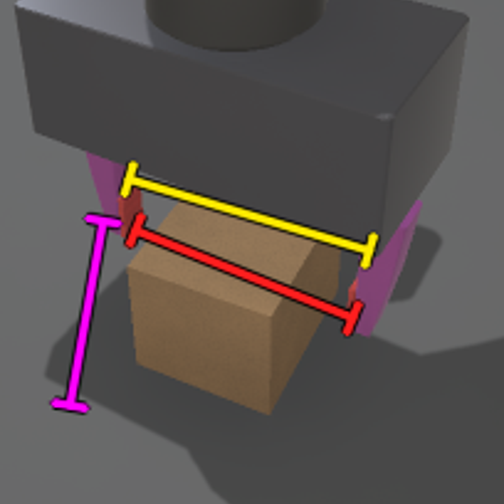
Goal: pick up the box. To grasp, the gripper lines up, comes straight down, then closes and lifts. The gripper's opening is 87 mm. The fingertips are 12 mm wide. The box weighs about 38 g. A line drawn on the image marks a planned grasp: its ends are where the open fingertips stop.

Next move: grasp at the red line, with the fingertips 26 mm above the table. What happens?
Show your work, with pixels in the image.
Open fingertips: [135, 230] and [352, 318]
Way in: clear.
The fingers overlap it by 21 mm from their tips.
Width at the pads: 51 mm
Once gripped, the pads press on it head-on.
Weight: about 38 g
Center of mass: [240, 279], 1 mm horizontally from the middle of where it's gripped
The pads can hold that.
Answer: It's held firmly, and lifts cleanly.
